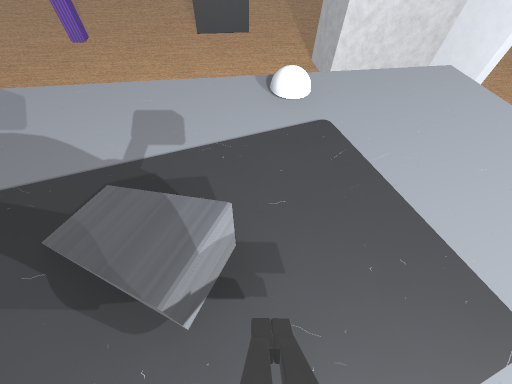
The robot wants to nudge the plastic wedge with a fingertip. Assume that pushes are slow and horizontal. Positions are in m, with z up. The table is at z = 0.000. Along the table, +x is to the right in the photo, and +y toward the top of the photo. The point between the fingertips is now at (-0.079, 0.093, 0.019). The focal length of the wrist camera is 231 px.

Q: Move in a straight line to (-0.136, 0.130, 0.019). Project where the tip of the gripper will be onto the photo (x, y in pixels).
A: (167, 250)

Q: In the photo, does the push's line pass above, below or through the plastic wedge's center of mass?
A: Through it

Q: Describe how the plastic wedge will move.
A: It slides along with almost no turn.
